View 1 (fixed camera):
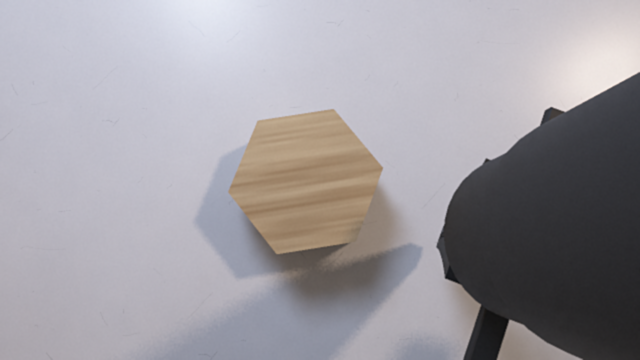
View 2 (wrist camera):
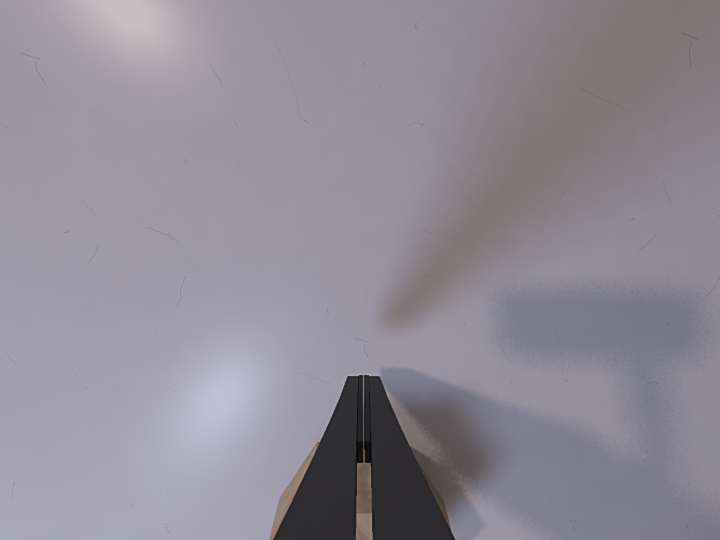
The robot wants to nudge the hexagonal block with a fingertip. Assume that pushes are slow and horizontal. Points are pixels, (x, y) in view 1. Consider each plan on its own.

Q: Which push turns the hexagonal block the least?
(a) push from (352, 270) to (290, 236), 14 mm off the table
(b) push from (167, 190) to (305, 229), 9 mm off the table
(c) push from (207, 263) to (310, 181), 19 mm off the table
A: (c)

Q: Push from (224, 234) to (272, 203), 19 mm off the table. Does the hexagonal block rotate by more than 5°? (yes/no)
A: no

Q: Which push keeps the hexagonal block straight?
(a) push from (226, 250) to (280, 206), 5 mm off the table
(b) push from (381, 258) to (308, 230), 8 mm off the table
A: (a)
